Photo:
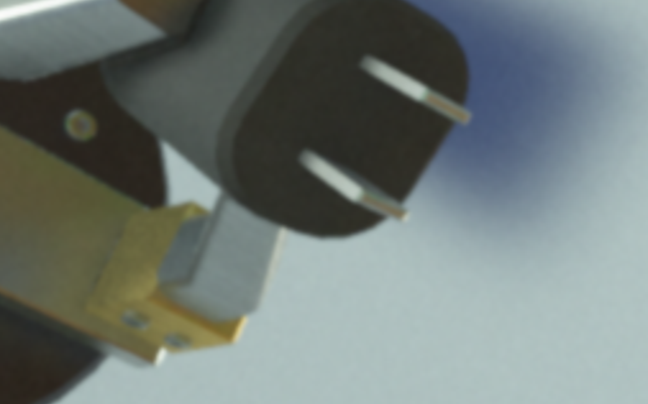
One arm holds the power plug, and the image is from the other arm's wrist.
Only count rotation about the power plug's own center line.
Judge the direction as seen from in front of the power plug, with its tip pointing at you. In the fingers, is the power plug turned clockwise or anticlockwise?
Anticlockwise

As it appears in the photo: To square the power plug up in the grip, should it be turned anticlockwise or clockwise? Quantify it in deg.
Clockwise, 8 degrees
